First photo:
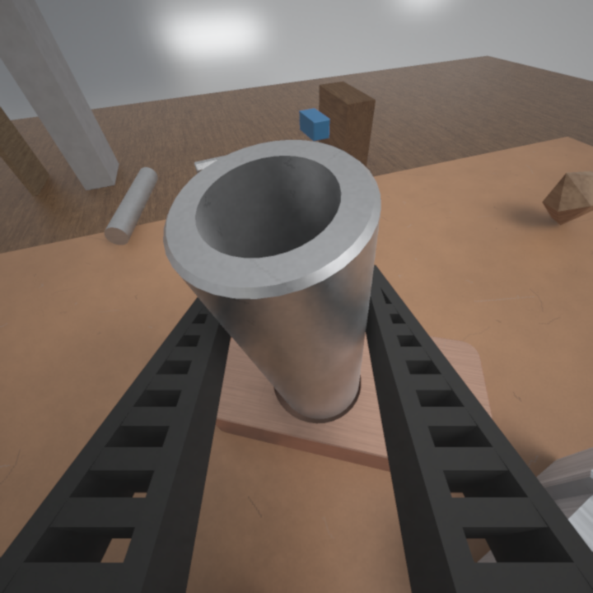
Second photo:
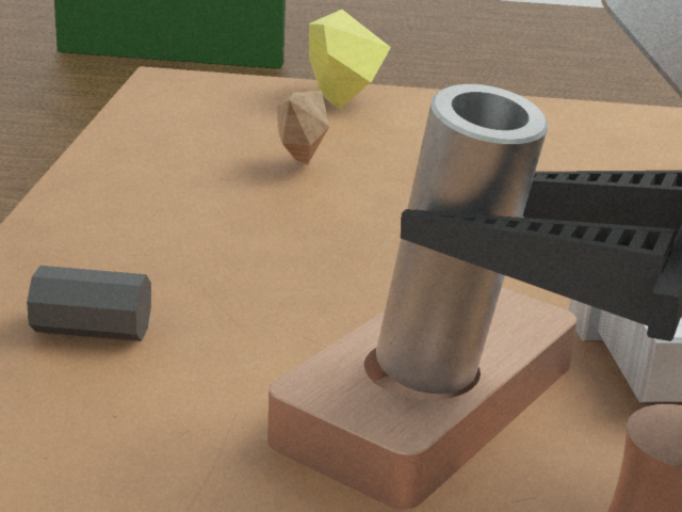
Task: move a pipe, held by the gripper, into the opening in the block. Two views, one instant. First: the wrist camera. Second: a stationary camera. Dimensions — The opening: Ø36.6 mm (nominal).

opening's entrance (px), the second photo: (422, 367)
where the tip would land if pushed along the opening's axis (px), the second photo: (425, 367)
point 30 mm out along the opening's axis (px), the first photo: (317, 338)
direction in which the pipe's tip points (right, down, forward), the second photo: [-0.15, 0.81, 0.57]
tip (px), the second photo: (426, 358)
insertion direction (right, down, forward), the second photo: [-0.05, 0.90, 0.43]

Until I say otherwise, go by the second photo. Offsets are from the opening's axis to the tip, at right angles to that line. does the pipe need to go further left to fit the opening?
yes

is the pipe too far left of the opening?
no

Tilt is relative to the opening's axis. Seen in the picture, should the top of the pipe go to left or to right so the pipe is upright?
left

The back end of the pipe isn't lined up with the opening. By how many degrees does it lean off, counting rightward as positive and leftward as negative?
+7°
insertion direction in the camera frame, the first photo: [0.04, 0.65, 0.76]
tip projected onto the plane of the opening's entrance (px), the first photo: (318, 379)
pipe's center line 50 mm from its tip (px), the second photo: (460, 226)
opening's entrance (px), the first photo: (316, 377)
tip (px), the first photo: (318, 376)

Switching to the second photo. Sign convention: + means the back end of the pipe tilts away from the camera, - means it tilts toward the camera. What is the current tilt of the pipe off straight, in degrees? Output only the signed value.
-8

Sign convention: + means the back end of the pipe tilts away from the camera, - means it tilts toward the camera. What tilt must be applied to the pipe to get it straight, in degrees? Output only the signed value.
+8
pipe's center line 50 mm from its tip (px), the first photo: (302, 320)
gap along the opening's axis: 3 mm

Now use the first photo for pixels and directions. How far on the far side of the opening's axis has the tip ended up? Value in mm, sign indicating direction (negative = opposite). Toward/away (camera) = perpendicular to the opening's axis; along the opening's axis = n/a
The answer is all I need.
-1

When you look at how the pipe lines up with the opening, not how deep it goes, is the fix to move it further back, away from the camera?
Yes
